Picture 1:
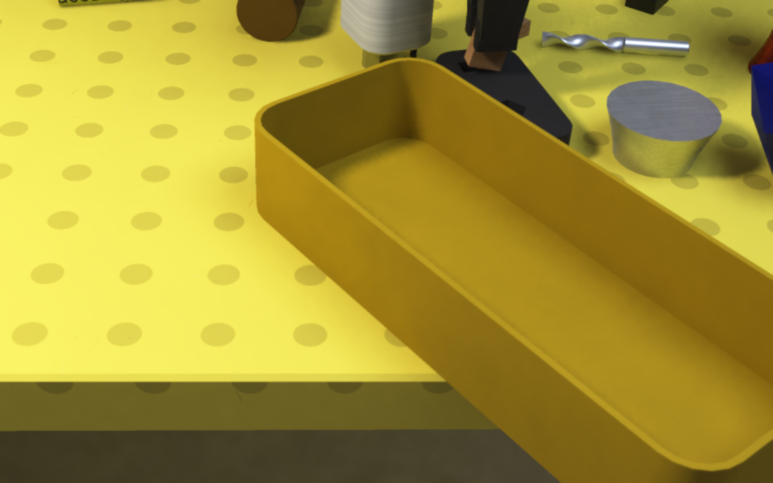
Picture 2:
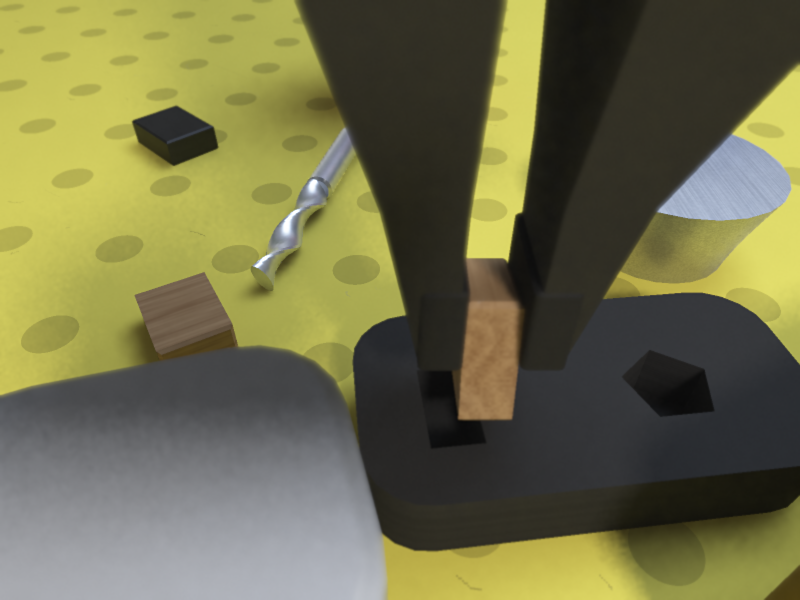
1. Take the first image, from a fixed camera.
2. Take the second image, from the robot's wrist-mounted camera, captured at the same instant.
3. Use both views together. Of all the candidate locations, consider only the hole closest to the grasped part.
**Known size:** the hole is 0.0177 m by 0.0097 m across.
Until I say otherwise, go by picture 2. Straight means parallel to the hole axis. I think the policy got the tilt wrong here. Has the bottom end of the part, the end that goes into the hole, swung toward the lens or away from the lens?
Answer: toward
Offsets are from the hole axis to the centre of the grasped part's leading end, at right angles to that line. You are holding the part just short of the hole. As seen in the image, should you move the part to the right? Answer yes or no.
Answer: No
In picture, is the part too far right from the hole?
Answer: Yes
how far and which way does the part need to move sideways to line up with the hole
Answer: 5 mm left
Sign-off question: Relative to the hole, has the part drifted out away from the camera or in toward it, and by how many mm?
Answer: Out away from the camera, 2 mm
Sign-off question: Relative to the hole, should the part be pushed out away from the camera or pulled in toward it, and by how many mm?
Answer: In toward the camera, 2 mm
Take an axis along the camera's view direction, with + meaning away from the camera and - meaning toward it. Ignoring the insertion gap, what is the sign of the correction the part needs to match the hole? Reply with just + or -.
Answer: -
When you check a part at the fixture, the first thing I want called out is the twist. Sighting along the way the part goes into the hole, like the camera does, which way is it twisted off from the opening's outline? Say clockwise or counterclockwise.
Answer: clockwise
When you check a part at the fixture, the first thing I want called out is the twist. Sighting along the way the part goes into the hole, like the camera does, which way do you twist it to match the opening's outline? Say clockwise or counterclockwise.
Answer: counterclockwise
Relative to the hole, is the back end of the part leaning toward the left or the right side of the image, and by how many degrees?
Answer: Toward the left side, 2 degrees
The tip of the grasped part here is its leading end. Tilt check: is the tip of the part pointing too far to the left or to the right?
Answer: right
